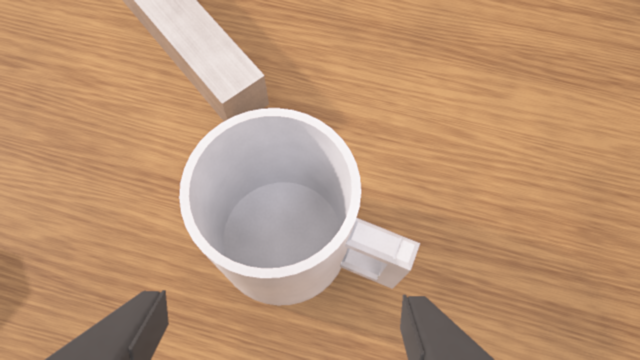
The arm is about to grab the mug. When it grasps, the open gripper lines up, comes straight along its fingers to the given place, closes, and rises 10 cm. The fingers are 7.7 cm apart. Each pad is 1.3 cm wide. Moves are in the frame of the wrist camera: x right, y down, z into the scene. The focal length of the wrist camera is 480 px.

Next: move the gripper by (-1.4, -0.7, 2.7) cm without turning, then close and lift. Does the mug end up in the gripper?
No

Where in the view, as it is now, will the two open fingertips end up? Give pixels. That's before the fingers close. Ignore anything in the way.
(154, 268) and (353, 272)

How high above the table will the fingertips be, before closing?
7.3 cm
